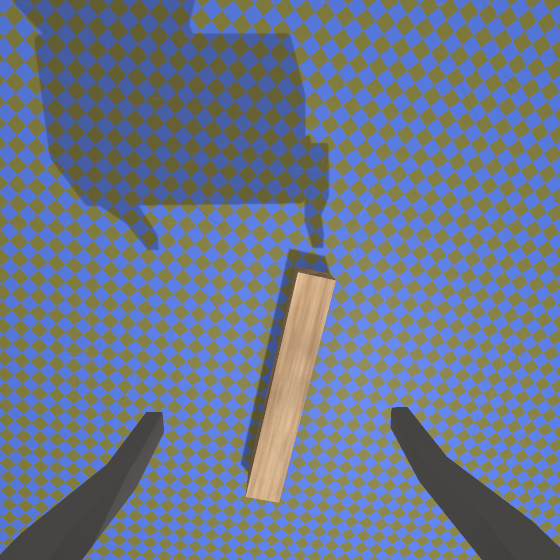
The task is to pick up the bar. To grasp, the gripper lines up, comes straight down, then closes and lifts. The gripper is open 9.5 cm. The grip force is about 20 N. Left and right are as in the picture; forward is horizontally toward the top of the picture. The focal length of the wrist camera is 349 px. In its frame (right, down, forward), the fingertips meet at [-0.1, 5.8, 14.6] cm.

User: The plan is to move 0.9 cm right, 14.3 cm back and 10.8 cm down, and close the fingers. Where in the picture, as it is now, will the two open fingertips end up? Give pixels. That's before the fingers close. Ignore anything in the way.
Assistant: [229, 502] and [347, 499]

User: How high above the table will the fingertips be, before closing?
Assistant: 1.3 cm

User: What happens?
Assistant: The fingers miss it, and close on air.
